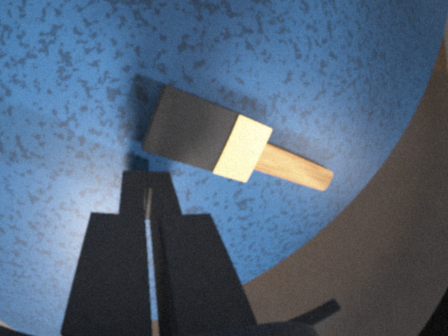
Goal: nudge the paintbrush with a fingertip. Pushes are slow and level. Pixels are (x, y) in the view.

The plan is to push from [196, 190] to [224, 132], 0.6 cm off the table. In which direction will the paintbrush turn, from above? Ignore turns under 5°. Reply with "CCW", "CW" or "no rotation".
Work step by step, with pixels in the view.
In the view, it goes mostly up.
The center of mass is at [252, 151].
The push's line passes left of the center of mass.
Pushing up, left of the center of mass, turns it clockwise.
Answer: CW
